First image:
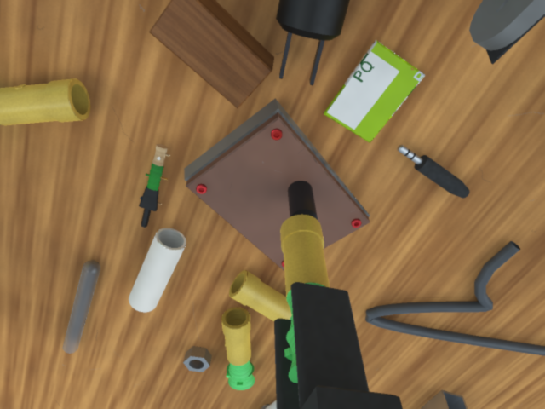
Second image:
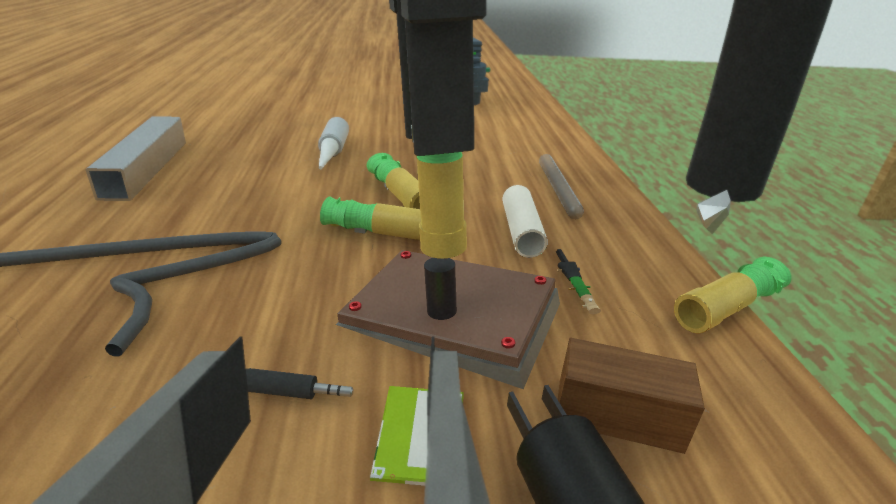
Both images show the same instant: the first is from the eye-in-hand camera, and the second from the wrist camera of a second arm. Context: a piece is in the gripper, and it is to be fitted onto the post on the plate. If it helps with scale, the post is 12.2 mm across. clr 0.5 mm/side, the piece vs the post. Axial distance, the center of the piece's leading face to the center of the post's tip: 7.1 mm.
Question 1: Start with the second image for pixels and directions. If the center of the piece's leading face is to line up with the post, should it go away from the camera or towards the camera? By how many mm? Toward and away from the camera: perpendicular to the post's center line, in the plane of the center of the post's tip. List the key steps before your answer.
The second image: leading end at [443, 247], post at [439, 264]
The first image: leading end at [300, 229], post at [303, 219]
Let g be the gap along the axis, d the offset away from the second image's camera, and s the offset to the right in the second image
s ≈ 1.9 mm
In the second image it looks 6.4 mm out along the axis: 0.86 g + 0.51 d = 6.4
In the first image it looks -1.9 mm across the axis (right is positive): -0.56 d - 0.83 s = -1.9
Solving: g = 7.1 mm, d = 0.6 mm
Answer: towards, 0.6 mm

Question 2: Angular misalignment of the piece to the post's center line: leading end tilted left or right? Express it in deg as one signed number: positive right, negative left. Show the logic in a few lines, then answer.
Leading end at [443, 247]
30 mm back along its center line: [440, 173]
If it were straight, that would be at [440, 173]
The difference has a component of 0.0 px left
At about 2.8 px/mm, that's 0.0 / 2.8 = 0.0 mm
Its back end leans asin(0.0 / 30) = 0° that way
Answer: 0

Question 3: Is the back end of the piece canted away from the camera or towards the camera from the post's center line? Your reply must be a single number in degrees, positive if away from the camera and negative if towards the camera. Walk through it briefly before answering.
If it were straight, the piece would be seen about 61° from end-on
It's seen about 61° from end-on
Its back end leans 61 - 61 = 0°
Answer: 0
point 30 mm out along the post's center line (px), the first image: [310, 269]
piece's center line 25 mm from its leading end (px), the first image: [305, 273]
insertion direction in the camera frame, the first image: [-0.03, -0.61, 0.79]
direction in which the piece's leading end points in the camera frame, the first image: [-0.03, -0.61, 0.79]
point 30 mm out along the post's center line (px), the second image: [436, 193]
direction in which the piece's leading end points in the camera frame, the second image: [0.04, 0.87, 0.49]
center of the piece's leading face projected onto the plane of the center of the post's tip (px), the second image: [444, 263]
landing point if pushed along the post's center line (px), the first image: [299, 219]

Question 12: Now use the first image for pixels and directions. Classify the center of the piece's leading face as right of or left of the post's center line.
left

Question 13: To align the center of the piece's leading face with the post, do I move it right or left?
right
